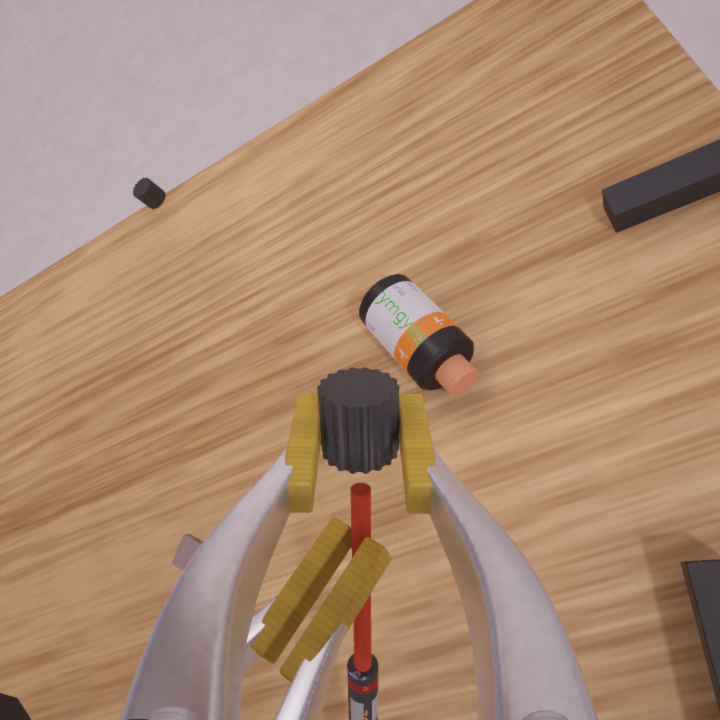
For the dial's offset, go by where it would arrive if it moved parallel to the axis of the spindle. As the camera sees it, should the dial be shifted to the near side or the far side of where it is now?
the near side

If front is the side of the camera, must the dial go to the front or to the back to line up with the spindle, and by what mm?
To the front, 1 mm.
